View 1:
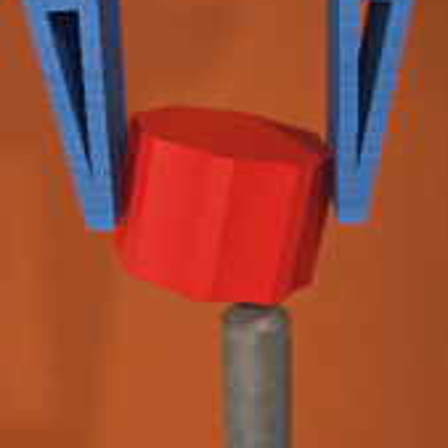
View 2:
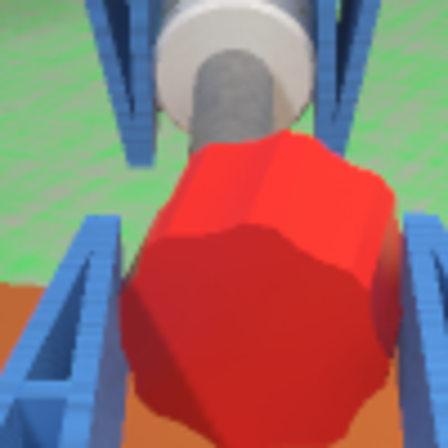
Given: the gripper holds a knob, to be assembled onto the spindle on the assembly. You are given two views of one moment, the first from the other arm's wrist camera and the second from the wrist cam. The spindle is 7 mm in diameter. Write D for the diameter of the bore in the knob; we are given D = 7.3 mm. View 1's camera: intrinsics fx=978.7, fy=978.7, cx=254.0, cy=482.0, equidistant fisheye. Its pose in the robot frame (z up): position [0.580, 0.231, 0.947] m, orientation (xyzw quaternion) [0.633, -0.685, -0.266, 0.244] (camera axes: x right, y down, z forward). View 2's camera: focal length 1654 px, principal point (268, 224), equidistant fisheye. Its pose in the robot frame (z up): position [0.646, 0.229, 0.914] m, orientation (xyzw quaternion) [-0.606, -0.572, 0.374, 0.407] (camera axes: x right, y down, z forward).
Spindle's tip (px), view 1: (254, 301)
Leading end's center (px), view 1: (211, 263)
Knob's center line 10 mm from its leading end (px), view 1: (229, 165)
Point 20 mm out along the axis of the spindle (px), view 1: (250, 99)
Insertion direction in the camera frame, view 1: [0.02, 0.83, 0.55]
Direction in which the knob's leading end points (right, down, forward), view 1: [-0.19, 0.82, 0.55]
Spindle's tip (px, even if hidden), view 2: (230, 212)
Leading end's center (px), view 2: (284, 244)
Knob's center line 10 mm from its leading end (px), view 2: (257, 319)
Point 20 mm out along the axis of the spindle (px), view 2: (226, 369)
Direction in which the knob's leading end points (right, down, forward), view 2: [0.20, -0.51, 0.84]
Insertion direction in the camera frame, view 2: [-0.01, -0.52, 0.85]
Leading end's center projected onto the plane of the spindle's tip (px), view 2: (284, 217)
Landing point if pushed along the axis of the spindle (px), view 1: (212, 300)
